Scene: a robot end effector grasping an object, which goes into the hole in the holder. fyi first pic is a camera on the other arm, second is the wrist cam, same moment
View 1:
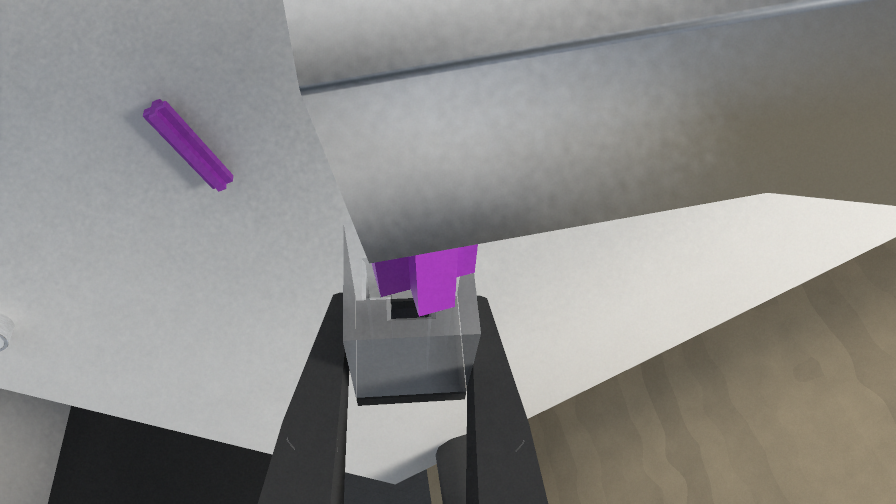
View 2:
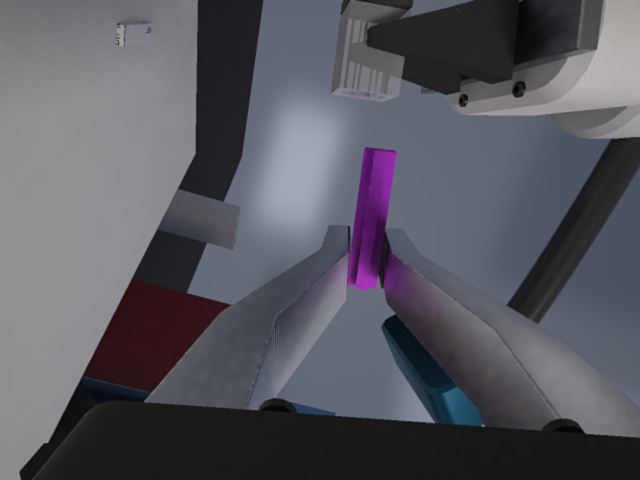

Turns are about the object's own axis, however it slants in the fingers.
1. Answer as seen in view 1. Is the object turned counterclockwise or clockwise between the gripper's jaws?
Counterclockwise
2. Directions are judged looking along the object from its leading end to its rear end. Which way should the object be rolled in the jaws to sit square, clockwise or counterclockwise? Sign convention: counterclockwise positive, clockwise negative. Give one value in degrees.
3
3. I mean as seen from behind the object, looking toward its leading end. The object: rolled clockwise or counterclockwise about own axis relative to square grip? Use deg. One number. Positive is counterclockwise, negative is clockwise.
3
